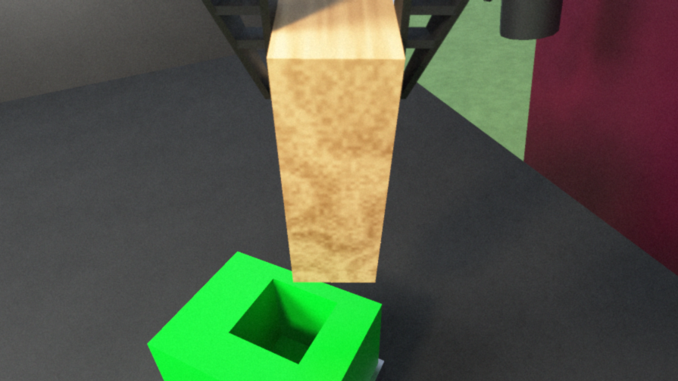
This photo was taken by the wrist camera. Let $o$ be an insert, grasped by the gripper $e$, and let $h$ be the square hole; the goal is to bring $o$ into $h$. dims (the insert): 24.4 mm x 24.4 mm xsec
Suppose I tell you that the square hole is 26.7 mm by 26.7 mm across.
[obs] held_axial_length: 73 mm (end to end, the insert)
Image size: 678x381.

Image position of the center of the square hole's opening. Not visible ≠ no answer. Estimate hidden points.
[284, 317]

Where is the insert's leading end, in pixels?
[334, 249]

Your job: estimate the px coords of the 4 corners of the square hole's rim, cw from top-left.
[273, 278], [337, 302], [298, 364], [228, 332]

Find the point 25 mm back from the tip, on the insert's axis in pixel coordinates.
[334, 194]

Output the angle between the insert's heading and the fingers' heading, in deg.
13.0

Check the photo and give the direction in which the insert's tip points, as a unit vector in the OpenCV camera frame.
[-0.01, 0.67, 0.74]

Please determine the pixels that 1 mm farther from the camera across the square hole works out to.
2.4

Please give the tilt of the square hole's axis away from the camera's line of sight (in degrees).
39.2

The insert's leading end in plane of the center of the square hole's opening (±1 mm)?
no

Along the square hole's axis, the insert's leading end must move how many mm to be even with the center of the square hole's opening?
24 mm

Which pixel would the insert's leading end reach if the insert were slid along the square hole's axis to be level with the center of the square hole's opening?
[335, 300]

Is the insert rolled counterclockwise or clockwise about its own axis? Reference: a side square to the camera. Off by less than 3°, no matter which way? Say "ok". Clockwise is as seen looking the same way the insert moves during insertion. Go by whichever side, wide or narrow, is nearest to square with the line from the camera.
ok

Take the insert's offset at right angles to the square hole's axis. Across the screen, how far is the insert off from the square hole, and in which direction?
18 mm to the right

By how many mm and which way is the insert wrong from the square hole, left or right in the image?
18 mm right

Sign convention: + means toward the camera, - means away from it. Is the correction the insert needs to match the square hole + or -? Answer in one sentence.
The correction is +.

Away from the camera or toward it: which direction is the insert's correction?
Toward the camera.

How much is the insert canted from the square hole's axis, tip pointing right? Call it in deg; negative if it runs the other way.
-0.4

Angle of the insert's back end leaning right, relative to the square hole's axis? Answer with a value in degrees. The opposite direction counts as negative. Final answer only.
+0.4

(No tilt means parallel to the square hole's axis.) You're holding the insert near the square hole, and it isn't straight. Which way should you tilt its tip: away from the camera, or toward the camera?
toward

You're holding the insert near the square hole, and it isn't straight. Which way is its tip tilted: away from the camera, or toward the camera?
away

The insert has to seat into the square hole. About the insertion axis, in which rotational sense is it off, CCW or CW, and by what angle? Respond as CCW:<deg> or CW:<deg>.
CCW:26.7

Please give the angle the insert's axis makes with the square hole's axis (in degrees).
10.7

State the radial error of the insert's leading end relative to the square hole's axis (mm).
19
